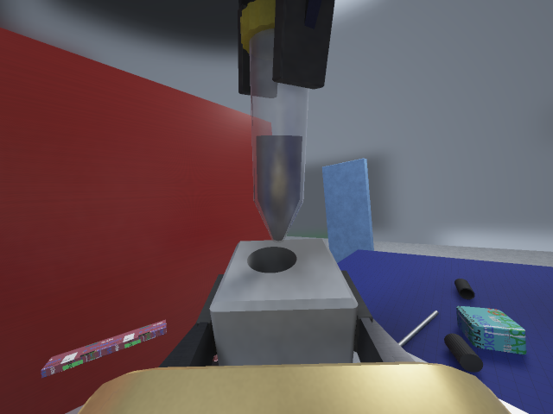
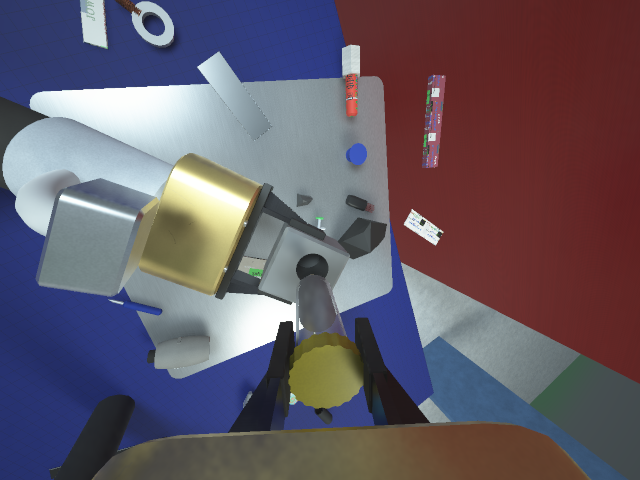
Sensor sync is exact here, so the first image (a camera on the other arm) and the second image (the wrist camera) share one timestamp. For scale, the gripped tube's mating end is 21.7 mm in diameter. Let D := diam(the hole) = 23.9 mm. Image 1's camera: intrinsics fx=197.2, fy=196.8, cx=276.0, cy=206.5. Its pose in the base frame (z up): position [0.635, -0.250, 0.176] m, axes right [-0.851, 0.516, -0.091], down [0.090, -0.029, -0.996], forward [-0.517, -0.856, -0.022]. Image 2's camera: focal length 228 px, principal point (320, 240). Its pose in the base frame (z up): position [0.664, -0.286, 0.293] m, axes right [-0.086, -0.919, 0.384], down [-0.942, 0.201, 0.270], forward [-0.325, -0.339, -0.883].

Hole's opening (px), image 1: (271, 258)
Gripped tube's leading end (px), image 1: (278, 240)
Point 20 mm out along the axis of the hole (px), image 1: (269, 219)
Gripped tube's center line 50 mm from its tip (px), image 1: (279, 124)
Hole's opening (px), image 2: (312, 269)
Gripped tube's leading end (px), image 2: (311, 278)
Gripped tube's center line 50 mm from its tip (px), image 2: (318, 321)
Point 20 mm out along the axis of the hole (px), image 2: (315, 279)
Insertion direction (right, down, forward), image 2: [-0.14, -0.23, 0.96]
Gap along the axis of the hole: 9.6 mm
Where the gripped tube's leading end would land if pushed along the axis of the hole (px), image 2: (310, 273)
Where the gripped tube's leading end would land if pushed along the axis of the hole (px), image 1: (278, 258)
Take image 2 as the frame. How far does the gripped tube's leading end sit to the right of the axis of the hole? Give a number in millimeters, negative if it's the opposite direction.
-2.4
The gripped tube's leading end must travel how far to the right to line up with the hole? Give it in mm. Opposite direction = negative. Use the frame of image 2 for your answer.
2.4
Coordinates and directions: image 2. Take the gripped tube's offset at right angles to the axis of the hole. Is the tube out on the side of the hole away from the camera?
Yes
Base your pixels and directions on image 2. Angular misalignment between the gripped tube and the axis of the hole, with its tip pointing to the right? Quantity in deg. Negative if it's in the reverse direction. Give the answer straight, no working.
2.6
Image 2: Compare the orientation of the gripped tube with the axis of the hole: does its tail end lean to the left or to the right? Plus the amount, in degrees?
Left, 2.6 deg
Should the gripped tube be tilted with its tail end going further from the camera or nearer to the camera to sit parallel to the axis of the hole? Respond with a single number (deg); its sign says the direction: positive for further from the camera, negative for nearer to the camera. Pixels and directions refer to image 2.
-1.2
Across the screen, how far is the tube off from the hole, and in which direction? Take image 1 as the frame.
3.3 mm to the right
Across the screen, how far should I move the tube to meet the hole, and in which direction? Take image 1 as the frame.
3.3 mm to the left
